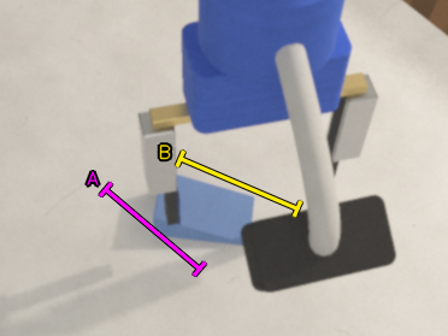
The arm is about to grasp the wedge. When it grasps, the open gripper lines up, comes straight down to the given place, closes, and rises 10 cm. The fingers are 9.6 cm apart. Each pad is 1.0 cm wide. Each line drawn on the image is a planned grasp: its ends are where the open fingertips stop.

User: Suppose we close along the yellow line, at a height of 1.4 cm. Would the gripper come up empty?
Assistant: Yes
